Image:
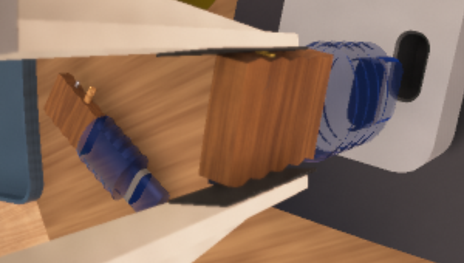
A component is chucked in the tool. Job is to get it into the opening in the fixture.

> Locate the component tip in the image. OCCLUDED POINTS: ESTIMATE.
[386, 88]
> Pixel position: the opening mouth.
[408, 66]
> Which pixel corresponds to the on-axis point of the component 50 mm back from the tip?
[313, 102]
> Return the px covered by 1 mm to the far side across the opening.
3.0
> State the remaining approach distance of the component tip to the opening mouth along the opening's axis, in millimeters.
10.2 mm
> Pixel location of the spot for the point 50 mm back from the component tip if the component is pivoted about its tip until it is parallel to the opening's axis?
[312, 102]
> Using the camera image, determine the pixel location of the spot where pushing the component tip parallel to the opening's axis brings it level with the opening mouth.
[397, 86]
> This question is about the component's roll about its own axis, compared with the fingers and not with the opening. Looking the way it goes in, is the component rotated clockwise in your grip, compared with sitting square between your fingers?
Yes
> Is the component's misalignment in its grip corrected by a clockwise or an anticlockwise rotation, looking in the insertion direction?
Anticlockwise
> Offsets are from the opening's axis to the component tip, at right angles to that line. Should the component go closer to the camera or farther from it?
Closer
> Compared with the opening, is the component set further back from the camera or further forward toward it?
Further back
